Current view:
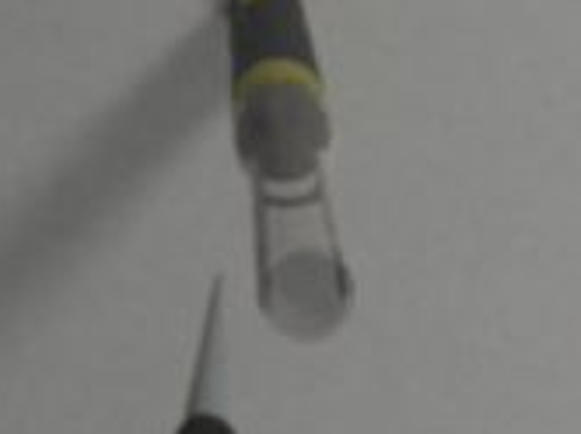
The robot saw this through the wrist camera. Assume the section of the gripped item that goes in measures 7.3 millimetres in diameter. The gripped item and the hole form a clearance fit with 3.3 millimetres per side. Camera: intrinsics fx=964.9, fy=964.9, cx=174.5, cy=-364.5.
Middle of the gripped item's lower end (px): [220, 276]
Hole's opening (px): [305, 292]
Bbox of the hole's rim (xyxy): [264, 250, 346, 335]
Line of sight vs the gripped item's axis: 28°
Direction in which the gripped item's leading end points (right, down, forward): [0.09, 0.10, 0.99]
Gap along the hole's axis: 4.7 mm
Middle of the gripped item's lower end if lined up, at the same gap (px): [307, 310]
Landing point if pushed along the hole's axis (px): [220, 260]
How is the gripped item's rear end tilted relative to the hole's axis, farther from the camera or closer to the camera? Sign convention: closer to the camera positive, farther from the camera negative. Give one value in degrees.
2
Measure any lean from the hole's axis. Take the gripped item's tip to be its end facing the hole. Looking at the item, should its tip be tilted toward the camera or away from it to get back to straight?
toward
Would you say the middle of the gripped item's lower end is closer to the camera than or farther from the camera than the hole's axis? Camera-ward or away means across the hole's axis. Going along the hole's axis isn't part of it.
Closer
